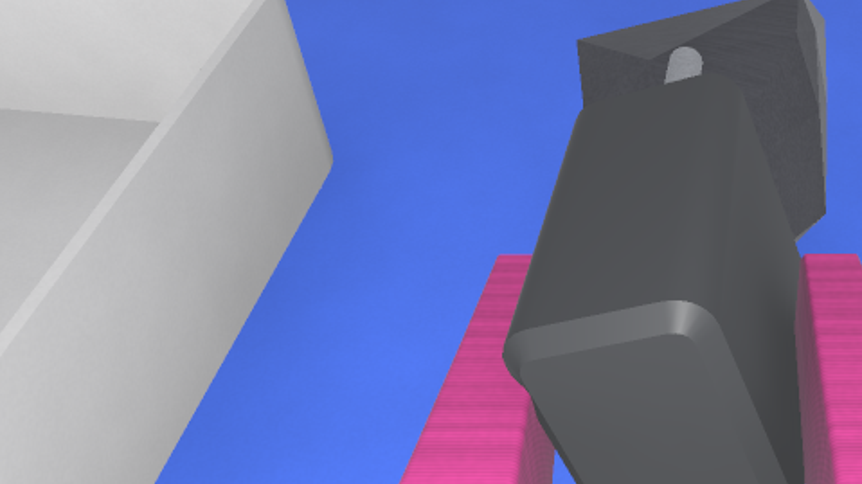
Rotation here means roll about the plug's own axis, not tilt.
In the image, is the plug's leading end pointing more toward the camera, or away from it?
Away
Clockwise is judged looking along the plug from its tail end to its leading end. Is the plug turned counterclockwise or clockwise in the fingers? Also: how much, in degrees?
19° counterclockwise
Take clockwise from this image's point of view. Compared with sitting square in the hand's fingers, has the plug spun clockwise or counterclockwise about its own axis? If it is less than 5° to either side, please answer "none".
Counterclockwise
